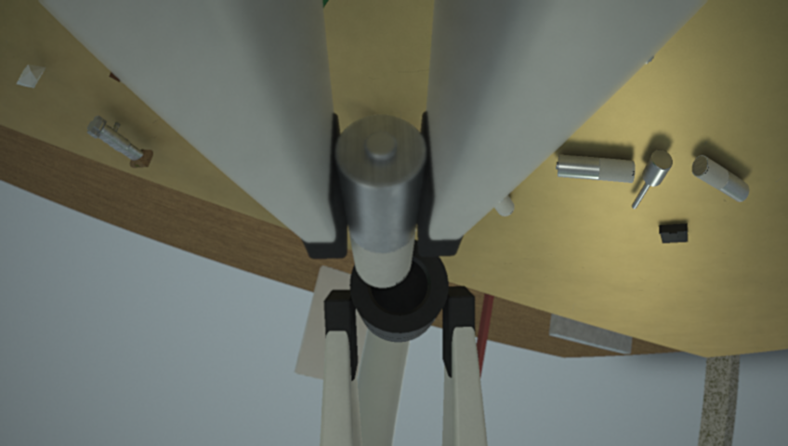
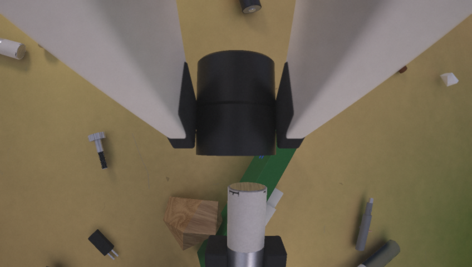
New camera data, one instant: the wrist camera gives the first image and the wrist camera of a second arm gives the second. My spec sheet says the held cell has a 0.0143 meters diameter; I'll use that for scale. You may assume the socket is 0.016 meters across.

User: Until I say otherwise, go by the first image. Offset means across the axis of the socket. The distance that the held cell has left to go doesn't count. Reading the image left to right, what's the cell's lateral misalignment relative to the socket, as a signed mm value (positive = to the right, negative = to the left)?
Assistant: -4 mm

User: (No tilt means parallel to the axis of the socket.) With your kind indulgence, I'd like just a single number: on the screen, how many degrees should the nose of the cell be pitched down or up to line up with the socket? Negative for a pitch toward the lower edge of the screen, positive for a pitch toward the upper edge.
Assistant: +6°

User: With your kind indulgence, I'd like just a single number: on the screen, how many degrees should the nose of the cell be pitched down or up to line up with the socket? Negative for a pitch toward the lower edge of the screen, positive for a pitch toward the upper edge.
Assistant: +6°

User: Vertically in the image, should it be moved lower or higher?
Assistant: Lower
